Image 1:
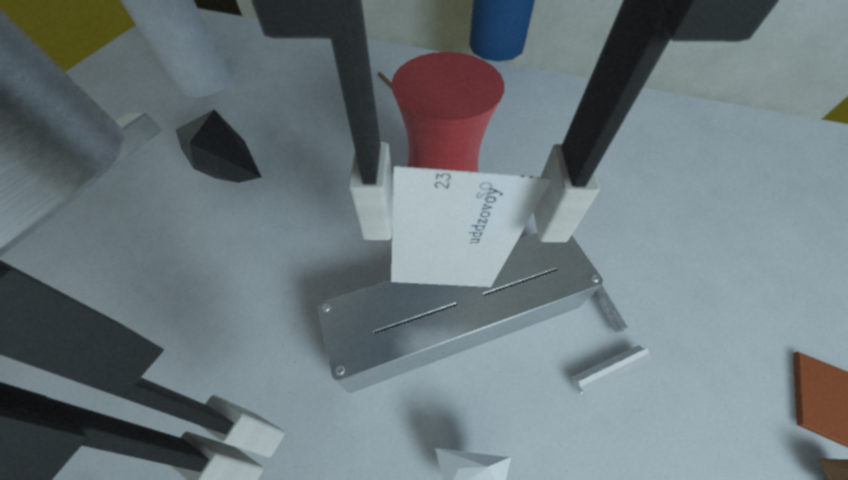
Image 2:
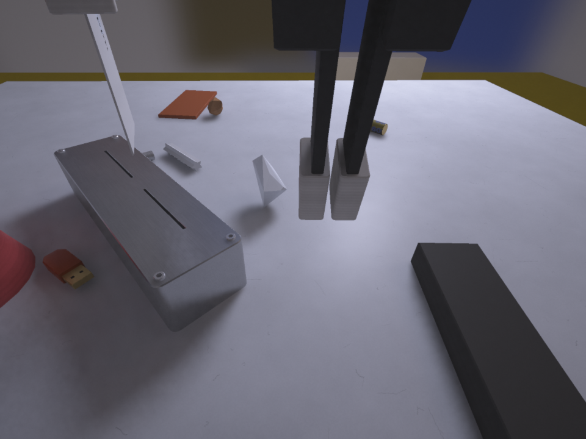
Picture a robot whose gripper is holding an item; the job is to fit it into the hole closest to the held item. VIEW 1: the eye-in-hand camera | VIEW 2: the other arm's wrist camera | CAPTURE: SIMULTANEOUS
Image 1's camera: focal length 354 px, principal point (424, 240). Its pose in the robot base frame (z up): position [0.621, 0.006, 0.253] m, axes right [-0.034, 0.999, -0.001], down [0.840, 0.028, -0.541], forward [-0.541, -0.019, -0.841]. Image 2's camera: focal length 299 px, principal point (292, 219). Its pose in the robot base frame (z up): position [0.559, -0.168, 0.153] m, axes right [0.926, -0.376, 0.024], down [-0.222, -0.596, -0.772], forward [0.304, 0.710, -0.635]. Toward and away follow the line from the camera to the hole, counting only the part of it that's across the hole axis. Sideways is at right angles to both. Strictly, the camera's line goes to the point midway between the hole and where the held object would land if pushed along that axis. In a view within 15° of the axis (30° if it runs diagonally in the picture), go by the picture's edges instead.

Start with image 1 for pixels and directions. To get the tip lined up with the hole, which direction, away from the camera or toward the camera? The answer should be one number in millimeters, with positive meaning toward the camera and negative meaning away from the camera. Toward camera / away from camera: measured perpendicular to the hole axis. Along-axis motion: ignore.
4.9
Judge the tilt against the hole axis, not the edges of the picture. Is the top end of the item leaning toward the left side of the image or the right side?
Right side
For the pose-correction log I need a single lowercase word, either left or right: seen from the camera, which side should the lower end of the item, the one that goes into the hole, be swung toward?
right
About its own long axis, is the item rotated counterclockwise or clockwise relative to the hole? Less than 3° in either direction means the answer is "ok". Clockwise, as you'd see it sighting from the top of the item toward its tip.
Clockwise
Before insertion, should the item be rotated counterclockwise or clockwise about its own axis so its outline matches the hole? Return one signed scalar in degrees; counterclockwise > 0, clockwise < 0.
21
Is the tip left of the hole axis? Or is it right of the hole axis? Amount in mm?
Right, 14.2 mm
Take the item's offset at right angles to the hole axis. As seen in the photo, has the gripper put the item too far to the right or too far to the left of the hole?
It has put it too far to the right.
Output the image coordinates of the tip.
(441, 283)
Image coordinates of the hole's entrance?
(416, 318)
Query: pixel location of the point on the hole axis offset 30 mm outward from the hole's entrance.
(415, 299)
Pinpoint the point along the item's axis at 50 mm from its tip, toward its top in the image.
(456, 232)
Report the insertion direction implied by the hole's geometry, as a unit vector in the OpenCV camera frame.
[0.00, 0.54, 0.84]
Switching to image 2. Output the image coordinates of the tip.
(133, 138)
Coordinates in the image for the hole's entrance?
(162, 207)
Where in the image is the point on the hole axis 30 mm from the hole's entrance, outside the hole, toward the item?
(148, 164)
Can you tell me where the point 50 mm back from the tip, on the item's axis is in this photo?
(99, 34)
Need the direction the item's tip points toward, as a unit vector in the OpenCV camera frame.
[0.01, 0.82, 0.57]
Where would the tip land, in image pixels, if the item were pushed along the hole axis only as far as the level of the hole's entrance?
(153, 196)
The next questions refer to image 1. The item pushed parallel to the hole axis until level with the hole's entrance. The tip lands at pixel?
(438, 311)
